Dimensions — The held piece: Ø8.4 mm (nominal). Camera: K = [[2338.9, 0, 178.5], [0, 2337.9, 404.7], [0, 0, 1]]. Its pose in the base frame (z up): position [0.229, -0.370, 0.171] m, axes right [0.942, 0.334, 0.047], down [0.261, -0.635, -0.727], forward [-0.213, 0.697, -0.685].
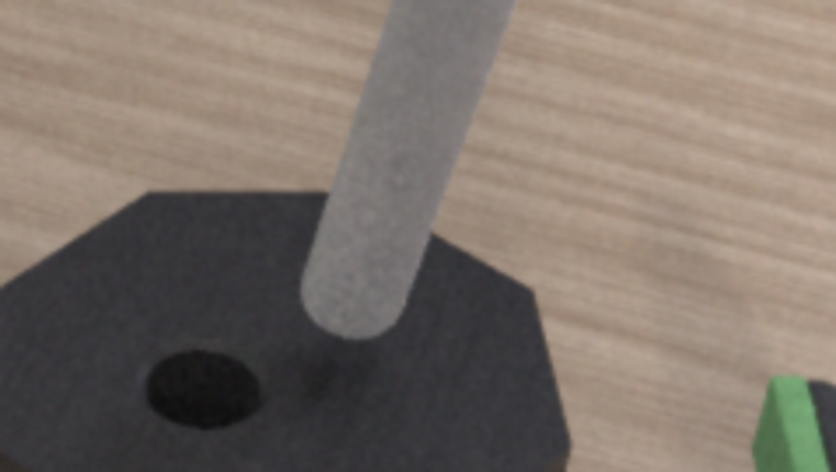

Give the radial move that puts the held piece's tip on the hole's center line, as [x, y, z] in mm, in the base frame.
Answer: [-9.1, -9.0, 0.0]

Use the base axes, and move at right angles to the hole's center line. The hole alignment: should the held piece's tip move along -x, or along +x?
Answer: -x

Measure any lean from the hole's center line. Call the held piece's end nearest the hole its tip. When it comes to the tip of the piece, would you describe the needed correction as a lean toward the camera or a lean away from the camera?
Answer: Toward

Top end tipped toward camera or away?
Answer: toward

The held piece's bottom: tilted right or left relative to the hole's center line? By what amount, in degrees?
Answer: Left, 8°

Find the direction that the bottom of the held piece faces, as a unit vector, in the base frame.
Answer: [-0.16, 0.05, -0.99]

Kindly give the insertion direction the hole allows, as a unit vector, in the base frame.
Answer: [0.00, 0.00, -1.00]

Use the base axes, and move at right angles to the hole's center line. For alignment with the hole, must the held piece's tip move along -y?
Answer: Yes

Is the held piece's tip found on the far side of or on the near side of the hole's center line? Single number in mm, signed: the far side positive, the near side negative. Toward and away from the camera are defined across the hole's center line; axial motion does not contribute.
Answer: 6.5

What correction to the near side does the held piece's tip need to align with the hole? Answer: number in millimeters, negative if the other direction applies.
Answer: 6.5
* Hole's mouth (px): (203, 382)
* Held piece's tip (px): (348, 303)
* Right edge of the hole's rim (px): (261, 388)
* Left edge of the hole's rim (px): (144, 376)
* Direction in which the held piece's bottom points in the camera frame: [-0.18, 0.65, 0.74]
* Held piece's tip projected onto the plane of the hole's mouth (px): (343, 342)
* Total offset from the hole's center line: 12.7 mm
